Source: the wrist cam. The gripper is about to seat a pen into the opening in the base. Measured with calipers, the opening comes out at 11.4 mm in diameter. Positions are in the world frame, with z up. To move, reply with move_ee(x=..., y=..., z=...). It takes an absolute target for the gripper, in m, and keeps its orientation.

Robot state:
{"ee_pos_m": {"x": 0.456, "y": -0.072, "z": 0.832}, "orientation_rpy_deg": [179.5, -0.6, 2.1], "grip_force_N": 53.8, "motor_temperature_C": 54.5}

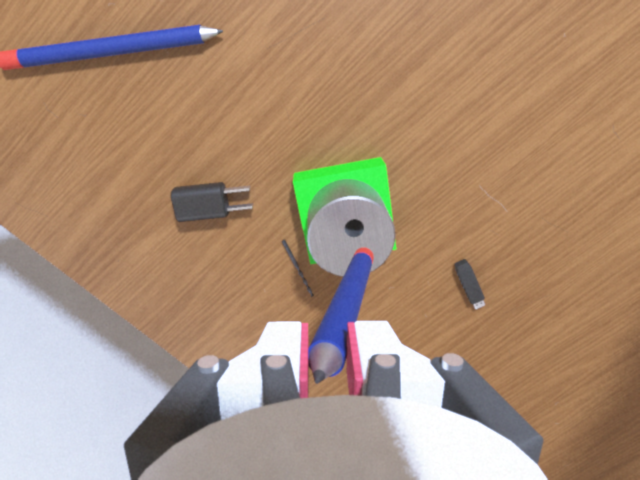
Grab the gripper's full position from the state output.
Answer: {"x": 0.456, "y": -0.072, "z": 0.832}
